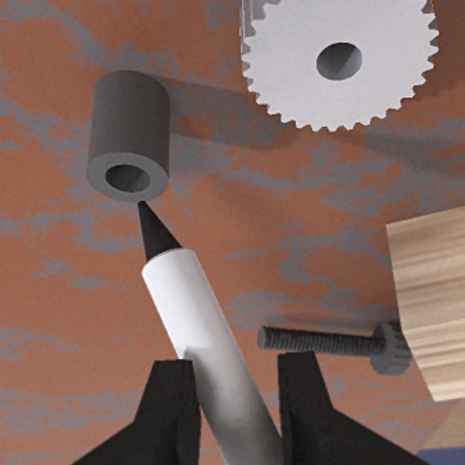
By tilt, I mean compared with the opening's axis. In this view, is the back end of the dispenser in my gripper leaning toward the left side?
No
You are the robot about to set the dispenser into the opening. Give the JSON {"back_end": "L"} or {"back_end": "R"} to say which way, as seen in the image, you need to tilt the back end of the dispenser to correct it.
{"back_end": "L"}
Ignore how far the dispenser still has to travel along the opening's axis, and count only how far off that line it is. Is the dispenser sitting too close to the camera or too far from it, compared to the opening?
Too close
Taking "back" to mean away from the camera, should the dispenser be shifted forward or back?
back
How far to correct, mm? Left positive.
4 mm
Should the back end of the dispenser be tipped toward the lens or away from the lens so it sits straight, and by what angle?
Toward the lens, 4°
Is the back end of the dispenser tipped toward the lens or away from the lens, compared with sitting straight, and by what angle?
Away from the lens, 4°
